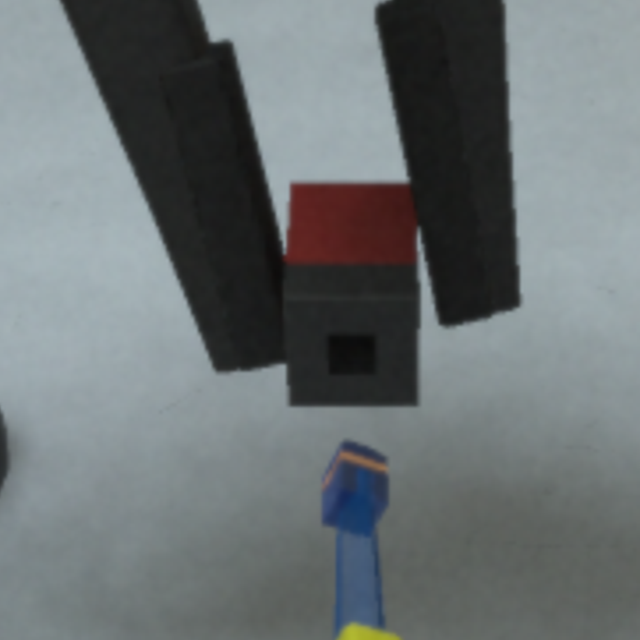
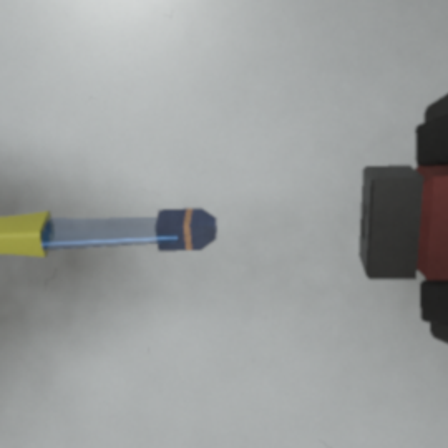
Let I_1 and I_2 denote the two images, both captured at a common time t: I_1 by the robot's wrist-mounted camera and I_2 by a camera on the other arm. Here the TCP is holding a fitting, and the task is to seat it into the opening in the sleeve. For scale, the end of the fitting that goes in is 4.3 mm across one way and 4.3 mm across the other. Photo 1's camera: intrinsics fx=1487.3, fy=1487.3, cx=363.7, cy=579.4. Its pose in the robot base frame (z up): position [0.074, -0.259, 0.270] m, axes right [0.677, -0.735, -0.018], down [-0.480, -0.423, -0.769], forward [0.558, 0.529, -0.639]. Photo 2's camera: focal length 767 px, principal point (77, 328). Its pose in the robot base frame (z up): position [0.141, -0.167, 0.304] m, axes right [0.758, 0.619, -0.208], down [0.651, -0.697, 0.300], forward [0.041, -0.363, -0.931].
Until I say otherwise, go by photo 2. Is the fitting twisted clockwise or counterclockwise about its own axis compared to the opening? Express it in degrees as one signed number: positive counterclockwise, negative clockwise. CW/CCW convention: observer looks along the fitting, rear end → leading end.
-24
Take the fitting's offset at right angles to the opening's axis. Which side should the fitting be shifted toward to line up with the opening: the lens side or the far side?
the far side
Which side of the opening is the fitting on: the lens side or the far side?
the lens side
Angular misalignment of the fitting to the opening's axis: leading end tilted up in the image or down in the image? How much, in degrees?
up, 1°
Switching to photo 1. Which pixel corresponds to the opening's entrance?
(352, 355)
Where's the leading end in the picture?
(353, 452)
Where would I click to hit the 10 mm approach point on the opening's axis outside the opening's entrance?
(352, 415)
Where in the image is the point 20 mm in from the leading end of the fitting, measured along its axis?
(358, 612)
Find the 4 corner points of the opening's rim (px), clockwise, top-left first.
(327, 334), (377, 333), (377, 375), (328, 375)
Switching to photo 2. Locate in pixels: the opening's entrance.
(364, 220)
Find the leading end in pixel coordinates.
(216, 228)
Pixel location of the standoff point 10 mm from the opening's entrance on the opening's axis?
(288, 221)
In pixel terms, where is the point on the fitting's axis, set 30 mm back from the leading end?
(16, 234)
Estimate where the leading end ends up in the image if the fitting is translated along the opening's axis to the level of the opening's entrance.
(366, 226)
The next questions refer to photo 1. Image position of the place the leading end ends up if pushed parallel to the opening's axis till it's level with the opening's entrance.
(354, 326)
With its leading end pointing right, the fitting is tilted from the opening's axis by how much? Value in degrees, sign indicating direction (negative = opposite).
-1
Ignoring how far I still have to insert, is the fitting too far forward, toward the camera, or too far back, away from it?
It's too far forward.
